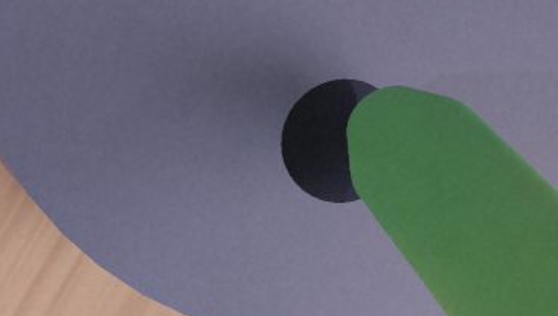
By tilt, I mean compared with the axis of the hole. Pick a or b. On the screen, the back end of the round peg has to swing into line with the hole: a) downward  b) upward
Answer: b
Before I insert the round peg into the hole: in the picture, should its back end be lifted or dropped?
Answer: Lifted
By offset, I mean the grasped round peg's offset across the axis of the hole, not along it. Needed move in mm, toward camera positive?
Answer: 1 mm
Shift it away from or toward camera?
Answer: Toward
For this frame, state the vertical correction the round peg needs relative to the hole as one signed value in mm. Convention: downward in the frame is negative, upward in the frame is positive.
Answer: -3 mm
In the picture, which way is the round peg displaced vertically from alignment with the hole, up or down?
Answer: Up
